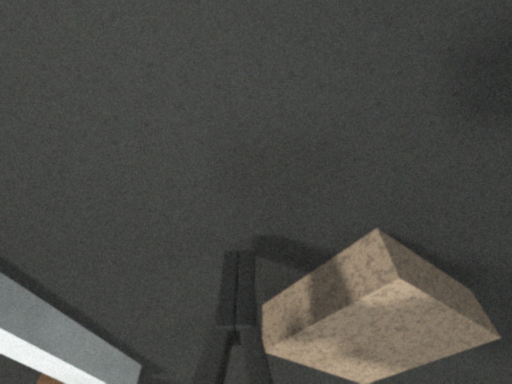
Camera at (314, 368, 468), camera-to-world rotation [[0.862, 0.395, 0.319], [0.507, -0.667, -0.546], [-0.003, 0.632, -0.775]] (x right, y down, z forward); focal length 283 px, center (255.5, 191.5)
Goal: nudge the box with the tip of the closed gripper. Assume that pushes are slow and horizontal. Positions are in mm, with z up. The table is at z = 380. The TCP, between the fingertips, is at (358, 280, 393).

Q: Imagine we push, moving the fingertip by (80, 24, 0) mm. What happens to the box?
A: It slides, and turns clockwise by about 35° (seen from above).

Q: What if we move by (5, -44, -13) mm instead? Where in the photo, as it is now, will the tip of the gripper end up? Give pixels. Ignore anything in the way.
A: (211, 286)
